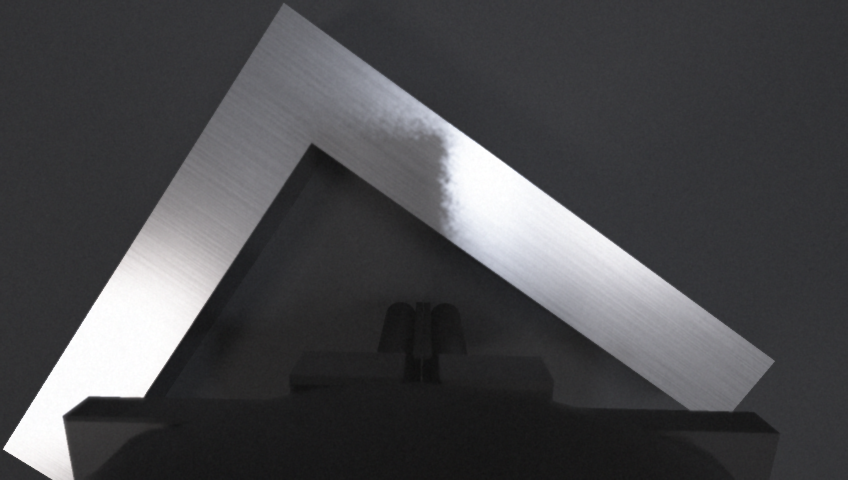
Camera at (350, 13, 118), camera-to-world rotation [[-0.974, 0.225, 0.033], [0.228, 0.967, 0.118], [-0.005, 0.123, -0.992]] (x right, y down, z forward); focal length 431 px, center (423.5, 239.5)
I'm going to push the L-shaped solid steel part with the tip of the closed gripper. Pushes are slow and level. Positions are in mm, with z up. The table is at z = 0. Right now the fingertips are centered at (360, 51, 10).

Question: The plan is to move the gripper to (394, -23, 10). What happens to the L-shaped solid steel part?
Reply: It slides along with almost no turn.

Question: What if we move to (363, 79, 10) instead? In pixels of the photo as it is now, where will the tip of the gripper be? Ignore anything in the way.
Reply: (433, 441)
